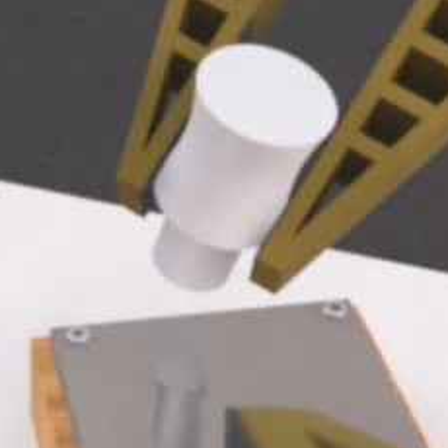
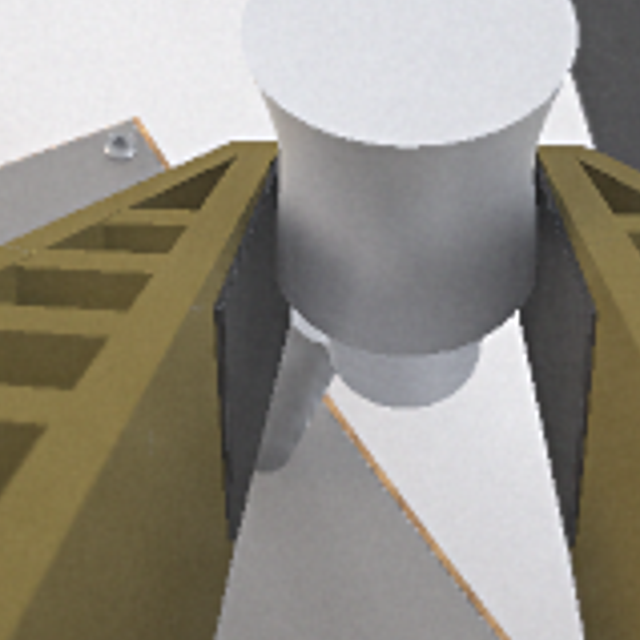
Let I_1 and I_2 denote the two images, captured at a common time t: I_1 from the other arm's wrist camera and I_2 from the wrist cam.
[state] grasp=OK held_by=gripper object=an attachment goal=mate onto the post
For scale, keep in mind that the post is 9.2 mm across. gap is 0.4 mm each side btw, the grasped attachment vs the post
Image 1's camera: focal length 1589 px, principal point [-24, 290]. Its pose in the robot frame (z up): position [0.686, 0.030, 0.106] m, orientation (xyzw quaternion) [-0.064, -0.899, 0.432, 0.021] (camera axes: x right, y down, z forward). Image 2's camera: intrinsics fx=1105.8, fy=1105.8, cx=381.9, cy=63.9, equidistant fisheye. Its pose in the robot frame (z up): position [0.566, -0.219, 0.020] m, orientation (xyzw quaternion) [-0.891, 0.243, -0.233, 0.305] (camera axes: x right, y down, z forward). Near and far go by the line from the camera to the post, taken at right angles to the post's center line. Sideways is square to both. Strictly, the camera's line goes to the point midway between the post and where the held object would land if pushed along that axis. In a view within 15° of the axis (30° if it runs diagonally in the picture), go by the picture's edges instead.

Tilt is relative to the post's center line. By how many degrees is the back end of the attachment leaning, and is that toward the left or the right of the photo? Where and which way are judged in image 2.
16°, toward the left.

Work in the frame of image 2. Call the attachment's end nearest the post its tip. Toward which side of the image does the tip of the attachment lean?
Right

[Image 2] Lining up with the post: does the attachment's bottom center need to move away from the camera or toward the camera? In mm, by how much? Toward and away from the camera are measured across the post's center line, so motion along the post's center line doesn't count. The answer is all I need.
away, 9.4 mm

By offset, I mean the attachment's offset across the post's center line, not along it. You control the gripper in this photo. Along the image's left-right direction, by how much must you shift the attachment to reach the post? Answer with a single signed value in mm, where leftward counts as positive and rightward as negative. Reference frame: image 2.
+9.2 mm

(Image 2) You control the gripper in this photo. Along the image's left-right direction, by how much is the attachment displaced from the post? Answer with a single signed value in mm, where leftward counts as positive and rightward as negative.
-9.2 mm
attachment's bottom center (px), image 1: [190, 261]
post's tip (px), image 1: [182, 374]
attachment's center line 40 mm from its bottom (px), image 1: [262, 104]
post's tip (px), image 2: [325, 308]
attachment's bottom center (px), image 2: [404, 344]
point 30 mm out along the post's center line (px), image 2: [398, 154]
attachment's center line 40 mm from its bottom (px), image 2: [408, 44]
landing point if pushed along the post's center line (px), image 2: [364, 409]
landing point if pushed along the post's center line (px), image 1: [185, 328]
